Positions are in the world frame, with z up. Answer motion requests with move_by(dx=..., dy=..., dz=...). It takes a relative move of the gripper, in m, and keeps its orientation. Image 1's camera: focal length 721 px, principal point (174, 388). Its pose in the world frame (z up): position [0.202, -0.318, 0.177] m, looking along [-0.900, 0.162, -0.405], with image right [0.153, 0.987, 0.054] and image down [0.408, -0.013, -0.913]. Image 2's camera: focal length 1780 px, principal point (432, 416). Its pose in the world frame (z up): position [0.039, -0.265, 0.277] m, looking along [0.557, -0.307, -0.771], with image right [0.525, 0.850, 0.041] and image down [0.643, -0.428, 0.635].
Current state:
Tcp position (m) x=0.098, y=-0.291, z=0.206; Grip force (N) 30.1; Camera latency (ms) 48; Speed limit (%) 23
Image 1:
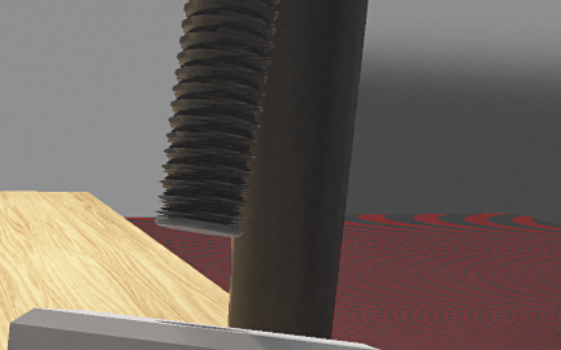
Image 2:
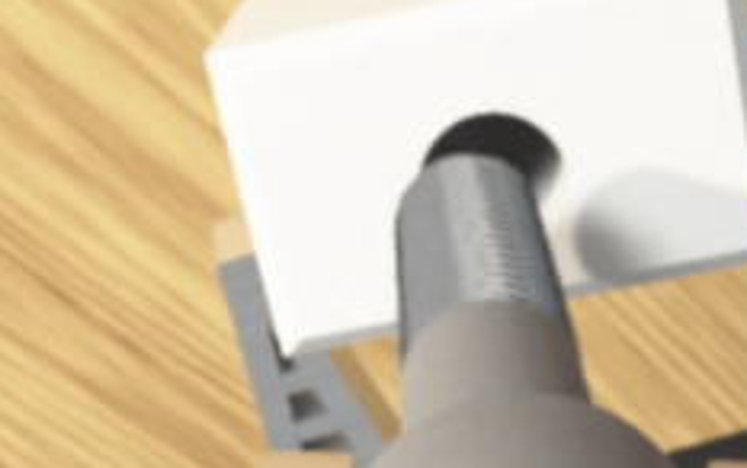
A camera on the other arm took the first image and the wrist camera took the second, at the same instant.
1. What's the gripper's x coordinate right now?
0.098

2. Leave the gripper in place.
move_by(dx=0.000, dy=0.000, dz=0.000)
